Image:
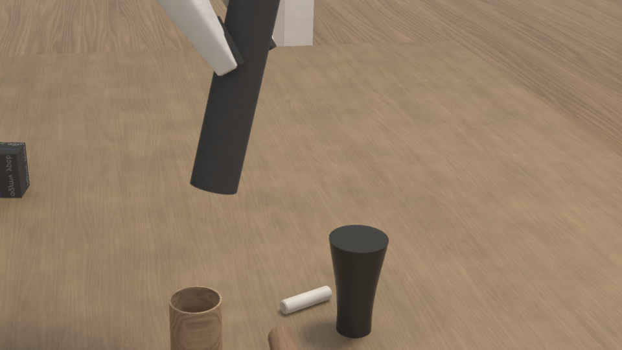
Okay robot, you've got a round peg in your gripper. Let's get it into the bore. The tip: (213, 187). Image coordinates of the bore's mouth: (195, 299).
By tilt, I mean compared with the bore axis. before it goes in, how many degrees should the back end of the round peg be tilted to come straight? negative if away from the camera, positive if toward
+11°
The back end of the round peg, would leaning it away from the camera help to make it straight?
No
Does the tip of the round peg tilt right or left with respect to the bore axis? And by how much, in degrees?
13° left
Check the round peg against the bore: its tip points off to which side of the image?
Left
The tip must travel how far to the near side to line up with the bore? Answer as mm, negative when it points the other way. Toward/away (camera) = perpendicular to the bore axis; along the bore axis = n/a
-8.2
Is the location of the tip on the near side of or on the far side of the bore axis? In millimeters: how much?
8.2 mm to the near side
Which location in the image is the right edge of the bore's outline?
(219, 298)
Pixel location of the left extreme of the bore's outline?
(170, 300)
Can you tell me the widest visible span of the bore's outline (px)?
49
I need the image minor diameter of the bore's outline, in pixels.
26
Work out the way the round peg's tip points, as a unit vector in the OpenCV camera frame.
[-0.23, 0.96, 0.18]
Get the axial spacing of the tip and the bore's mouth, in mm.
87.3
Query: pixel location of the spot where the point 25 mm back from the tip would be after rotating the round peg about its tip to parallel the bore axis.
(212, 150)
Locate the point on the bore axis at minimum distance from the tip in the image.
(192, 182)
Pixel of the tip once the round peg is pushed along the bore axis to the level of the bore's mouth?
(215, 305)
